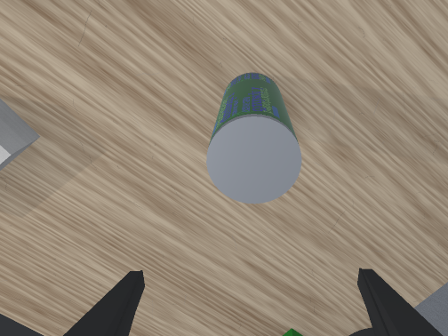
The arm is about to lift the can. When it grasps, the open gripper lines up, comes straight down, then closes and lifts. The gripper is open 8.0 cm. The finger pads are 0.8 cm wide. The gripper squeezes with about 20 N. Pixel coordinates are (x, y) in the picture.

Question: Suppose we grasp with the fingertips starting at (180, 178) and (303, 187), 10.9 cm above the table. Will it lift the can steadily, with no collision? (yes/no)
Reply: no
